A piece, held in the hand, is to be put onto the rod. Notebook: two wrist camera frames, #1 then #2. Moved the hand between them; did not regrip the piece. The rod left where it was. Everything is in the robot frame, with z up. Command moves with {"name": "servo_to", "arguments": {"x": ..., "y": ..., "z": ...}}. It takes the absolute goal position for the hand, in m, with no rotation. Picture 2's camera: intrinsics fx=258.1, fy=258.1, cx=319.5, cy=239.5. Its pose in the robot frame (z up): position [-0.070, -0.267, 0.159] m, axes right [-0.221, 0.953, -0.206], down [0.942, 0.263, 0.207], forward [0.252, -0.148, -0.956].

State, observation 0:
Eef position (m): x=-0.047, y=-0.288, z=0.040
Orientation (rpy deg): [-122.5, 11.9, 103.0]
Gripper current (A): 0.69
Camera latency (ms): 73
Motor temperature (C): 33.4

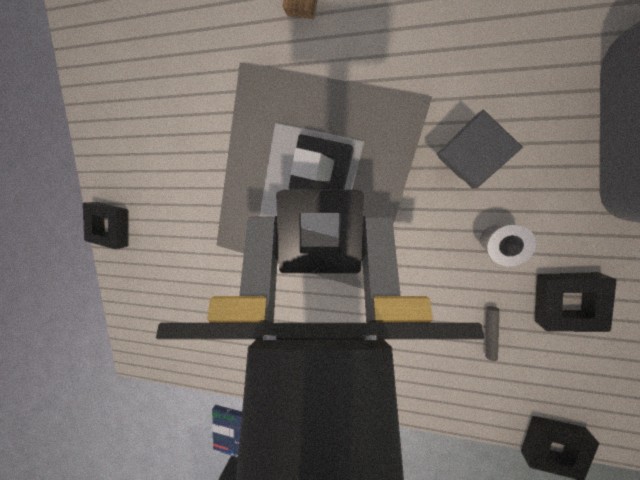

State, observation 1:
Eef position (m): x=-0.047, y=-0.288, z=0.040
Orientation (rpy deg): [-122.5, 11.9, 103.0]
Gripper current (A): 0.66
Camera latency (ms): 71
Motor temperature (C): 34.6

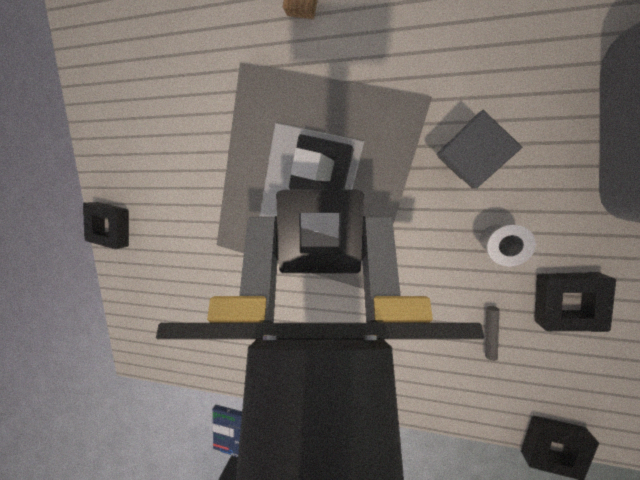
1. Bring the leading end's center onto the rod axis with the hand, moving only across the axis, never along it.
{"name": "servo_to", "arguments": {"x": -0.076, "y": -0.307, "z": 0.040}}
